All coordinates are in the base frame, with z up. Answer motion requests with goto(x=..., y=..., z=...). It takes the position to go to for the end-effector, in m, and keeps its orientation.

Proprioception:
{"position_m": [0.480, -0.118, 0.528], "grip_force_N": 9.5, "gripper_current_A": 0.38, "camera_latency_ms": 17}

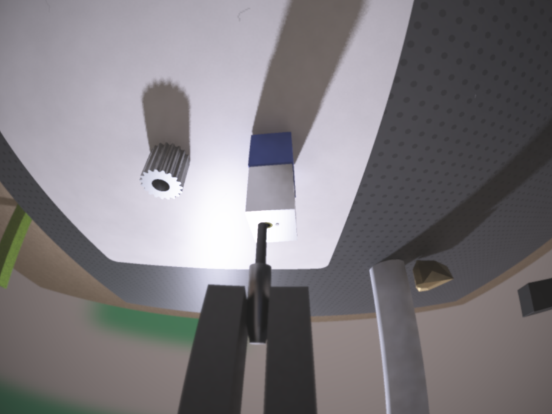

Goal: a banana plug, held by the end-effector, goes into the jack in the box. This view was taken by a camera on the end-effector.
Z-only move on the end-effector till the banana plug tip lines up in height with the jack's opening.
goto(x=0.480, y=-0.118, z=0.519)
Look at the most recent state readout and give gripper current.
0.38 A
